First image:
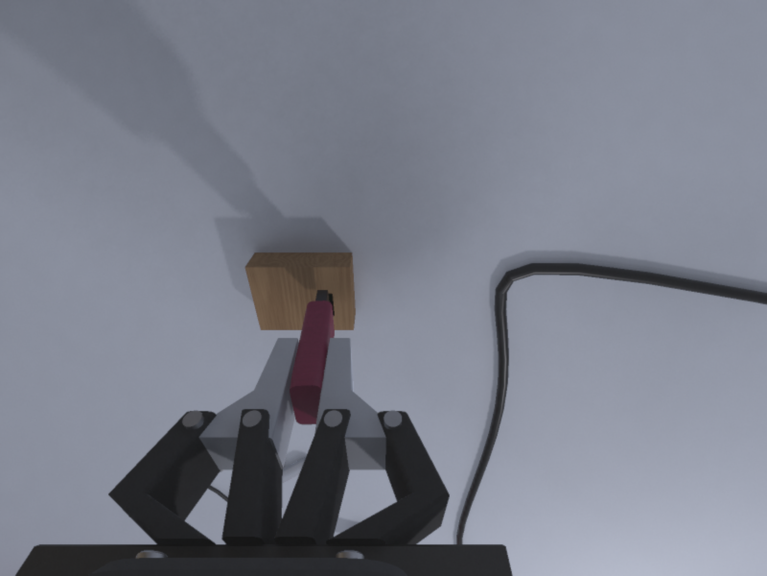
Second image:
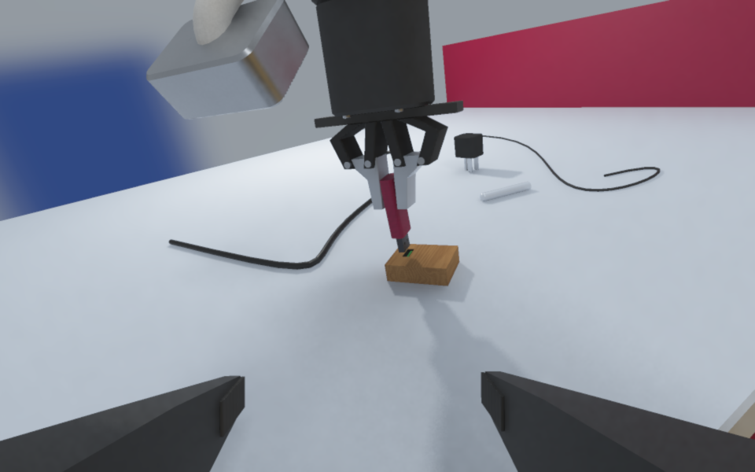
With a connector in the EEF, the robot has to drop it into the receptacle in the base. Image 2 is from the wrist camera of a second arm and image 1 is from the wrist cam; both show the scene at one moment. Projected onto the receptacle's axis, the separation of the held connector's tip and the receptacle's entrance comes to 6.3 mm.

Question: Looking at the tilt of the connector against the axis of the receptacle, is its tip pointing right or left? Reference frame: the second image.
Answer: Right
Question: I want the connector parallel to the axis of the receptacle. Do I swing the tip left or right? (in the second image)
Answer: Left
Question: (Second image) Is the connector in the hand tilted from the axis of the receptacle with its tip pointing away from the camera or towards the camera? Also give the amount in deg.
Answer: Towards, 1 deg
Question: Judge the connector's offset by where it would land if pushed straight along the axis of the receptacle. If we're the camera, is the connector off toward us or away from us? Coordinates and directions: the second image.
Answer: toward us
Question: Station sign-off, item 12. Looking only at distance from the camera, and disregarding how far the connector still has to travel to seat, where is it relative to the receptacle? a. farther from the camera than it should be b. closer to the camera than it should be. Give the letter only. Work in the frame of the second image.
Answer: b
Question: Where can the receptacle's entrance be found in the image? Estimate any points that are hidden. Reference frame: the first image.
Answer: [328, 305]
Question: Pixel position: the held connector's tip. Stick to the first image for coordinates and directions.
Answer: [323, 301]
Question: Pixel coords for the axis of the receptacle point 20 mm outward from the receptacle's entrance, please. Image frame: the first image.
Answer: [321, 334]
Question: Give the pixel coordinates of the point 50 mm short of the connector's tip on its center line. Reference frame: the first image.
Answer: [309, 397]
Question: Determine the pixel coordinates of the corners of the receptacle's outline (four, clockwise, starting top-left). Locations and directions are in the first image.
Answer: [320, 293], [332, 293], [334, 316], [323, 316]
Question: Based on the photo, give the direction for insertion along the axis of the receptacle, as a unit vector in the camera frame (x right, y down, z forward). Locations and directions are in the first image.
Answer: [0.00, -0.55, 0.84]
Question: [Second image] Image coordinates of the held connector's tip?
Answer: [404, 249]
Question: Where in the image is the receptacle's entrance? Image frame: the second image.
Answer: [408, 252]
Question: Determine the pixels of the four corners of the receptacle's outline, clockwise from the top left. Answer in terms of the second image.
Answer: [407, 248], [414, 249], [408, 257], [402, 256]
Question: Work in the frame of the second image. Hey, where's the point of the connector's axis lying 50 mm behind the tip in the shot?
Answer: [390, 181]
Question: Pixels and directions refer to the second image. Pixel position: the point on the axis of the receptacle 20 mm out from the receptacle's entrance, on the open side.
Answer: [404, 227]
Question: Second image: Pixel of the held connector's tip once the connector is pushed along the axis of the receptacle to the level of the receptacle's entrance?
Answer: [405, 256]
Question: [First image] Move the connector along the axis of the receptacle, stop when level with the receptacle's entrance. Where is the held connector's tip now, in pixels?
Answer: [325, 293]
